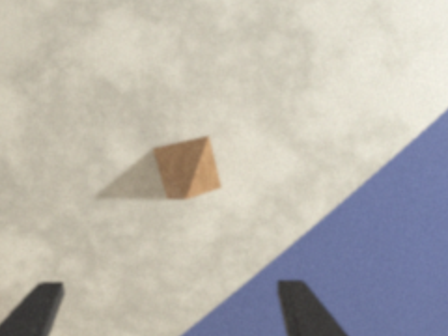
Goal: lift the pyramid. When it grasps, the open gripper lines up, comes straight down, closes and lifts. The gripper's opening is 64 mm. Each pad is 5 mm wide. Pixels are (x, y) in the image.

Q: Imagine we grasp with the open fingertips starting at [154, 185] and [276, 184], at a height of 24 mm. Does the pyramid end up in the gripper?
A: Yes
